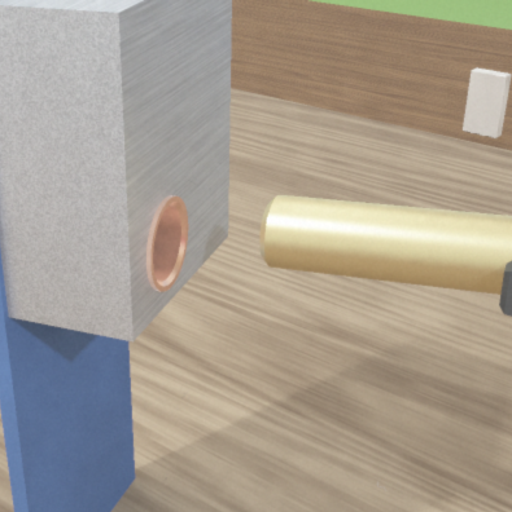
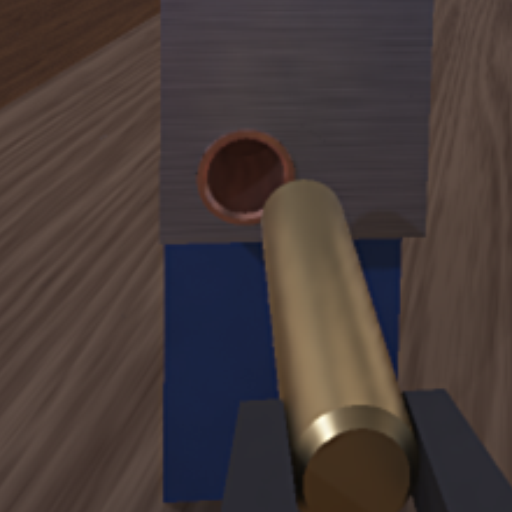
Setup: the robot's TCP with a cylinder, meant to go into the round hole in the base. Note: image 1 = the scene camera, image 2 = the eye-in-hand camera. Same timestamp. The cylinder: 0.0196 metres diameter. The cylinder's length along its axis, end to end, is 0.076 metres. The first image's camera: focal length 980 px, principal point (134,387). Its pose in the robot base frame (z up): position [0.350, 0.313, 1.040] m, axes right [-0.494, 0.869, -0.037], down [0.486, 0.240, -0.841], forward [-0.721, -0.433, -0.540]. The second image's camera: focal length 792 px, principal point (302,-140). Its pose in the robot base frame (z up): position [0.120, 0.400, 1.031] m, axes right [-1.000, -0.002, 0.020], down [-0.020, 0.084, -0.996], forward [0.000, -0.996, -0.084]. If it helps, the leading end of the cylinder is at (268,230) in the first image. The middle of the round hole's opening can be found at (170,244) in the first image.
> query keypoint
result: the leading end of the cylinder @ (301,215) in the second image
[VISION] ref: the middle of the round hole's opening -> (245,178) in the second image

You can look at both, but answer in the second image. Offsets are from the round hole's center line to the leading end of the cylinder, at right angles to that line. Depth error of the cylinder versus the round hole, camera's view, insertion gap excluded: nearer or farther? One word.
nearer

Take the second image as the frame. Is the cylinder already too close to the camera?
Yes

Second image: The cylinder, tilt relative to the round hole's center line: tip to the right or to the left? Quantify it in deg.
2 degrees left

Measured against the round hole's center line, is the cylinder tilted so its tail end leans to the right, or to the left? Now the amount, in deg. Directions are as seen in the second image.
2 degrees right

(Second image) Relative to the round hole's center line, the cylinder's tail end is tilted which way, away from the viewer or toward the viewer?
toward
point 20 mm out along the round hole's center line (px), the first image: (239,255)
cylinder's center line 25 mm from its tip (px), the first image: (359,240)
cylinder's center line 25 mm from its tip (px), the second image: (314,276)
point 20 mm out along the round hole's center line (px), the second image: (246,218)
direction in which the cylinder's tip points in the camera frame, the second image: [-0.11, -0.06, 0.99]
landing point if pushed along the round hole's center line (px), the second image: (294,169)
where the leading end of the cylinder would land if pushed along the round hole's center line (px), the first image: (188,219)
